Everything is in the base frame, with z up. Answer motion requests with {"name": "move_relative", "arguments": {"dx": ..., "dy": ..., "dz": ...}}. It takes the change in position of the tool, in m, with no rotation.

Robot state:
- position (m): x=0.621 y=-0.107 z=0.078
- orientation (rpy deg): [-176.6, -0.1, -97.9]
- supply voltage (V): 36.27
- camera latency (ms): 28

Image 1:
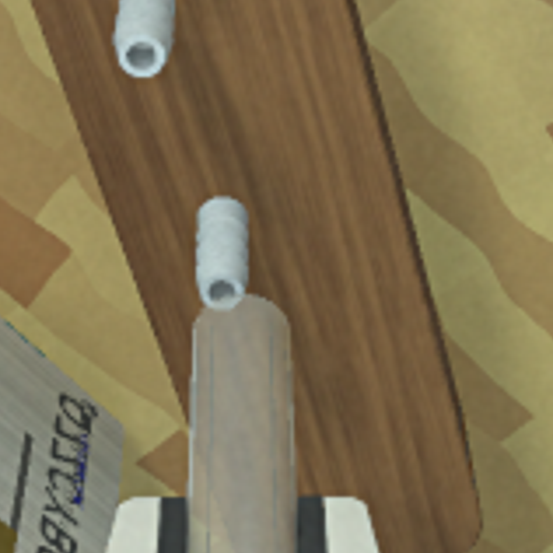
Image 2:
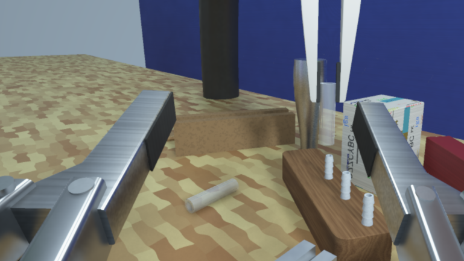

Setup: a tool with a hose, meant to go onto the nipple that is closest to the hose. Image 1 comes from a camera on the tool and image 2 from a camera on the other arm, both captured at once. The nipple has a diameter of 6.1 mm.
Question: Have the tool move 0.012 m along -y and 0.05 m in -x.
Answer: {"name": "move_relative", "arguments": {"dx": -0.050, "dy": -0.012, "dz": 0.000}}
